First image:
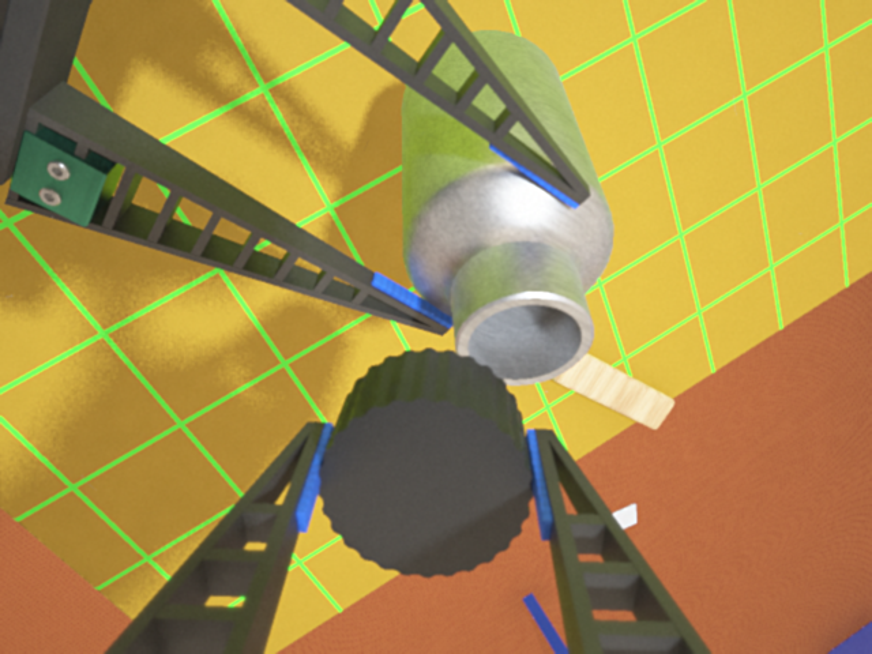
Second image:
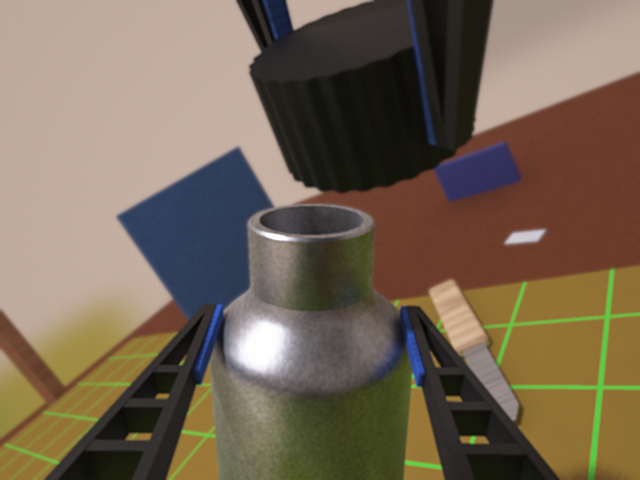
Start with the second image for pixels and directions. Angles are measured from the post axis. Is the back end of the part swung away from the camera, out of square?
No

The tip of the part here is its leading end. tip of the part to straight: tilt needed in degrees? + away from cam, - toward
-20.4°

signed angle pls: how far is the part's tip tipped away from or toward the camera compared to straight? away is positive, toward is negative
+20.4°

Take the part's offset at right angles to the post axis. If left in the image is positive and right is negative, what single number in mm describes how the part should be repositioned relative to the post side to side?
+13.5 mm

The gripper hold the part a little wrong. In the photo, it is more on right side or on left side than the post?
Right side

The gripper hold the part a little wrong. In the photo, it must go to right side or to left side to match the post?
Left side

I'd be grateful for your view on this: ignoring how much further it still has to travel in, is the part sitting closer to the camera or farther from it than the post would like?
closer

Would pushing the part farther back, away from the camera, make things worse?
No

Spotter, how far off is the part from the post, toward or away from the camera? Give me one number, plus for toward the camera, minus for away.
+16.4 mm

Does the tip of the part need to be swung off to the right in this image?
No.

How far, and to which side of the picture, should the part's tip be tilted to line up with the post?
16.6° to the left

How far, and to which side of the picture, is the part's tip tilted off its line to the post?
16.6° to the right
